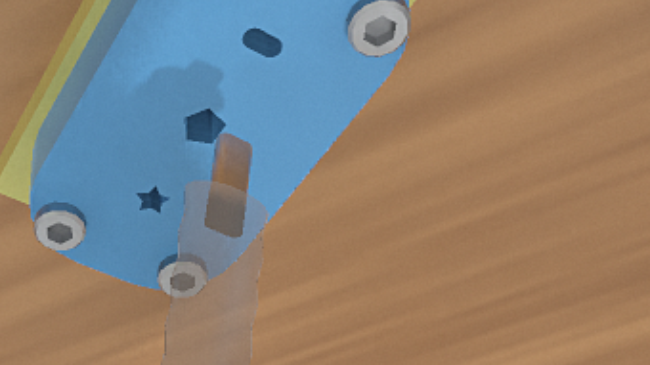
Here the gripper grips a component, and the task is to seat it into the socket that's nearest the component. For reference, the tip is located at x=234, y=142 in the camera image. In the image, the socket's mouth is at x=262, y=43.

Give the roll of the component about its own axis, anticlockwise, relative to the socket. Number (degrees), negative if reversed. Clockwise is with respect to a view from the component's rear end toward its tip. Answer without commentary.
0
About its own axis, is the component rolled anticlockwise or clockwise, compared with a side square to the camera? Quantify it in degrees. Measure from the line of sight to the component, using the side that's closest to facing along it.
Clockwise, 27 degrees
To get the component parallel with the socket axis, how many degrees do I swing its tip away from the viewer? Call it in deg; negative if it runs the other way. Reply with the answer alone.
+12
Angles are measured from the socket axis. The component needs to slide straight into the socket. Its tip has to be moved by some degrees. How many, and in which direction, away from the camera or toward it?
12 degrees, away from the camera.
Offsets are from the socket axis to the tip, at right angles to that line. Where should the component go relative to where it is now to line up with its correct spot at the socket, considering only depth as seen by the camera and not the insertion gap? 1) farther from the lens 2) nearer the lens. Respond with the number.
2
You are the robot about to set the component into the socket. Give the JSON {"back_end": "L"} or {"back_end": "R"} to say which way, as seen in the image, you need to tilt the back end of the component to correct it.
{"back_end": "R"}
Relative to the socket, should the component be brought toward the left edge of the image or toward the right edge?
It should be brought toward the right edge.
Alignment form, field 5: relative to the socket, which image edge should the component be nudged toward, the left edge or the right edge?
Right edge
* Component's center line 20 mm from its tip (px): x=212, y=312
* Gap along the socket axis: 14 mm
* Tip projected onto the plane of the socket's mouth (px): x=228, y=57
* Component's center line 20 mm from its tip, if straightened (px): x=245, y=284
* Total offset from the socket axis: 4 mm
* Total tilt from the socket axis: 15 degrees
